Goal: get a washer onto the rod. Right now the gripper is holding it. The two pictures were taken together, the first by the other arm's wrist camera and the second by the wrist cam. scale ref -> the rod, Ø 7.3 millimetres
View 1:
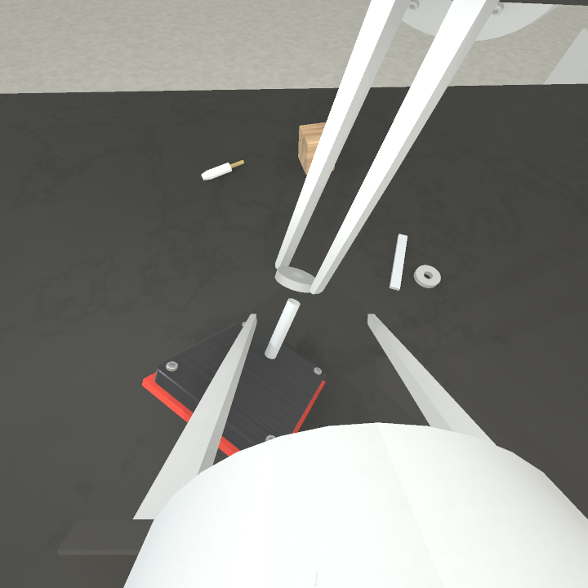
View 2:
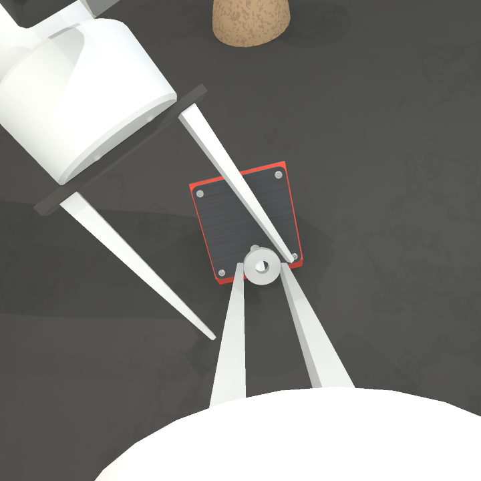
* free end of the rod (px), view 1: (294, 301)
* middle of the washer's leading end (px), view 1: (294, 283)
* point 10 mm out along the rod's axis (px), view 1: (301, 286)
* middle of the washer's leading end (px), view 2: (261, 264)
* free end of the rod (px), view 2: (259, 269)
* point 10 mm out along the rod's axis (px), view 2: (260, 275)
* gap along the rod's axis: 12.6 mm
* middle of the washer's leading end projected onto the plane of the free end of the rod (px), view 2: (259, 257)
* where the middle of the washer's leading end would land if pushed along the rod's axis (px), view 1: (285, 303)
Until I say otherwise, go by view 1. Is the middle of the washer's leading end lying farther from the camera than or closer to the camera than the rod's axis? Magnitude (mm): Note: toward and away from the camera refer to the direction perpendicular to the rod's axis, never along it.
6.9 mm closer
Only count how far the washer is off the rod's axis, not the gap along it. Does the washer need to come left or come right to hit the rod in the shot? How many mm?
Right, 3.9 mm
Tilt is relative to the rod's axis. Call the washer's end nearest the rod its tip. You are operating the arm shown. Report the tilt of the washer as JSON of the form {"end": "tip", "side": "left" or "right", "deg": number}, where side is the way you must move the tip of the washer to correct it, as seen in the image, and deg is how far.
{"end": "tip", "side": "left", "deg": 4}
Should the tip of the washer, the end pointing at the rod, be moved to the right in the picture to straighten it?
No
